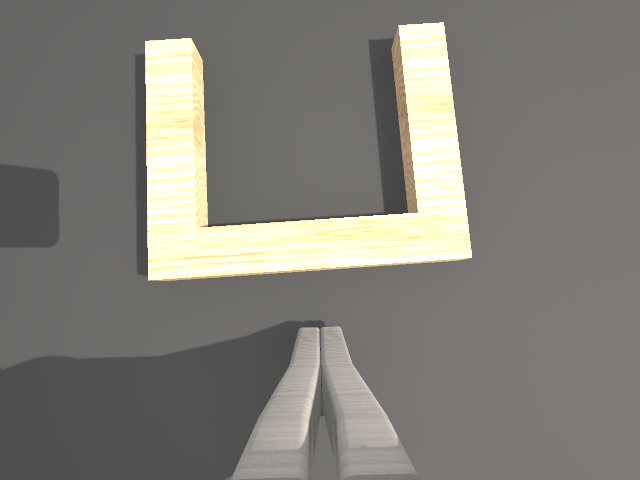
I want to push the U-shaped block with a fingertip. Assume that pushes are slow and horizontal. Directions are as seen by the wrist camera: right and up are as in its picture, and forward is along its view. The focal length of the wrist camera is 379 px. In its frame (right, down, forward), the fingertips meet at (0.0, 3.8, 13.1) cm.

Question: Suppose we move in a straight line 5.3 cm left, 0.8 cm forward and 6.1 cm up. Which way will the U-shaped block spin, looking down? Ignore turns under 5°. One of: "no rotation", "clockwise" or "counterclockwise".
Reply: clockwise

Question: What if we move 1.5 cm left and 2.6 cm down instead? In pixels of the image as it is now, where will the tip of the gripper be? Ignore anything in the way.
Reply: (277, 424)

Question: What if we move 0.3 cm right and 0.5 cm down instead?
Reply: (329, 362)

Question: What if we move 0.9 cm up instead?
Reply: (320, 321)

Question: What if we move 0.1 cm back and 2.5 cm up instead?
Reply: (320, 277)
